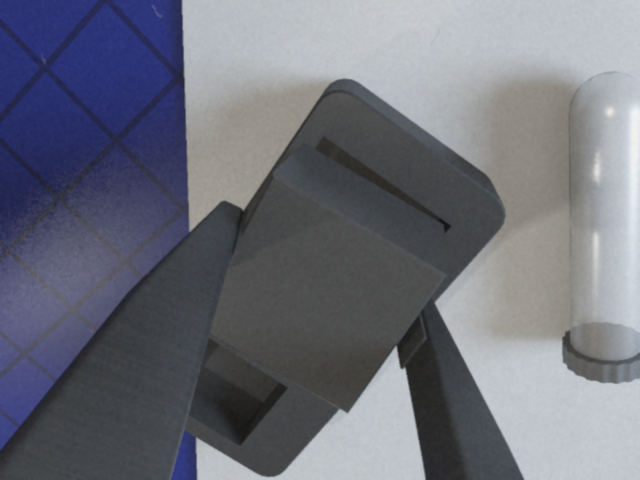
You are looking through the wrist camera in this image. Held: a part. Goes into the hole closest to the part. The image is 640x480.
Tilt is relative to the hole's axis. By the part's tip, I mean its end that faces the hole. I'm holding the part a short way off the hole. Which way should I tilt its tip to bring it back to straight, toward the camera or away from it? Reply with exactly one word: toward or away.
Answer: toward
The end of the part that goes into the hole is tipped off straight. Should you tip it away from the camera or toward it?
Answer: toward
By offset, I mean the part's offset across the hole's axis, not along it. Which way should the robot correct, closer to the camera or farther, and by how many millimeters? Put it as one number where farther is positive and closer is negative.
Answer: +0.8 mm
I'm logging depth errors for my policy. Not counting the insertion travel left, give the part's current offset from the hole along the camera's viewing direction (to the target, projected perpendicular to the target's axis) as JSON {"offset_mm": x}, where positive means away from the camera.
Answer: {"offset_mm": -0.8}
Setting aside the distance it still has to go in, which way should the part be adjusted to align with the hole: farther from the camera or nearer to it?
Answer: Farther
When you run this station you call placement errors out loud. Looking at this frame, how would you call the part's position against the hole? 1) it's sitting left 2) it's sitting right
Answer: 1
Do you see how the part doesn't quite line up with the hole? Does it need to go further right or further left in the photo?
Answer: It needs to go further right.
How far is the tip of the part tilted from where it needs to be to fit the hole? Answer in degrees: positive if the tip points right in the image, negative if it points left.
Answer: +3.9°
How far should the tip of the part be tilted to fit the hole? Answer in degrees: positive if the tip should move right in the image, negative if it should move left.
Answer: -3.9°
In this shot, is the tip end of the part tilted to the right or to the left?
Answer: It's tilted to the right.
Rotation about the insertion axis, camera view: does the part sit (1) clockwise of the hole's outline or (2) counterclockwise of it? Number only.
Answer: 2
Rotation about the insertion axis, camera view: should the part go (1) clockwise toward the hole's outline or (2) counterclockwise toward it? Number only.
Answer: 1
